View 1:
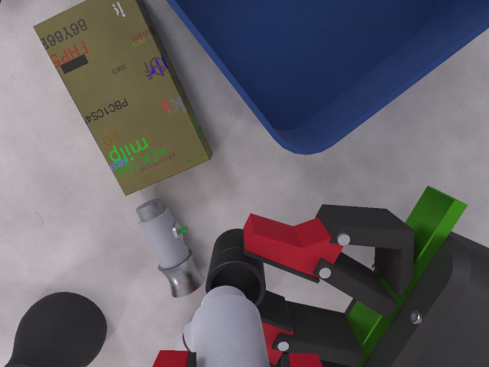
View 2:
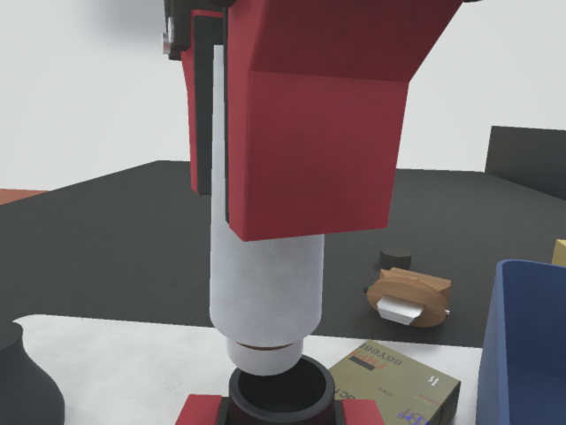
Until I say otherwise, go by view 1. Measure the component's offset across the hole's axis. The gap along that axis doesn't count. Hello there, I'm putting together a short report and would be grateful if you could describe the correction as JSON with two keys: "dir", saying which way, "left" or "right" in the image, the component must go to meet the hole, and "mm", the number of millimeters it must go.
{"dir": "right", "mm": 3.8}
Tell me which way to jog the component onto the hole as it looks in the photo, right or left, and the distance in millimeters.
Right, 3.8 millimeters
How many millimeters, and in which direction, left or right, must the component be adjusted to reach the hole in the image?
3.8 mm, right
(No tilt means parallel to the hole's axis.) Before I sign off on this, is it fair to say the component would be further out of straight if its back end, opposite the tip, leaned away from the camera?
Yes
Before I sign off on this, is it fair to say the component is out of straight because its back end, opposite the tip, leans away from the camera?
Yes
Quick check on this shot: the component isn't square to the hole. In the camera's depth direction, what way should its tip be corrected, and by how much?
Away from the camera, 2°
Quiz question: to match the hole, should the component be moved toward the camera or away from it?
Toward it
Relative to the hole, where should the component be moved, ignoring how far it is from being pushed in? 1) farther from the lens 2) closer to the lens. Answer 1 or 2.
2
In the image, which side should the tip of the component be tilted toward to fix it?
Right
